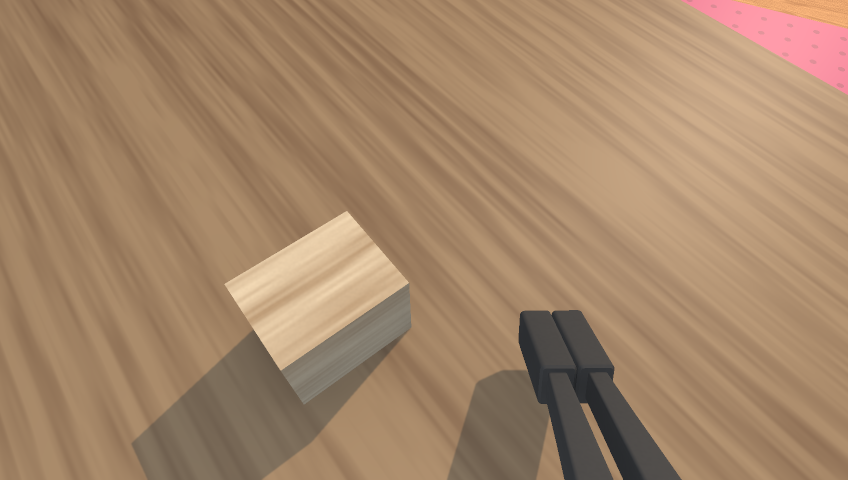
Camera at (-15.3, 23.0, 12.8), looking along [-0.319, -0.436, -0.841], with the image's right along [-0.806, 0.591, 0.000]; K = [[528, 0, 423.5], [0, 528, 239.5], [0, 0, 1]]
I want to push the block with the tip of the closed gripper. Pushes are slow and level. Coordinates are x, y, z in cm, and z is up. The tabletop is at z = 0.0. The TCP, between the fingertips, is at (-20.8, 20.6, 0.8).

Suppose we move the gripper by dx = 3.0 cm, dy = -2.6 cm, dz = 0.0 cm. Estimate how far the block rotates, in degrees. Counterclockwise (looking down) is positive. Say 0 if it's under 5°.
0

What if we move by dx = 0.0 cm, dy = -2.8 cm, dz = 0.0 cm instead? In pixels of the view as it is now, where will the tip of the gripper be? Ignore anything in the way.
(475, 247)

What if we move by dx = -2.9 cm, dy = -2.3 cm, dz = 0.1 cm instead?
(568, 206)
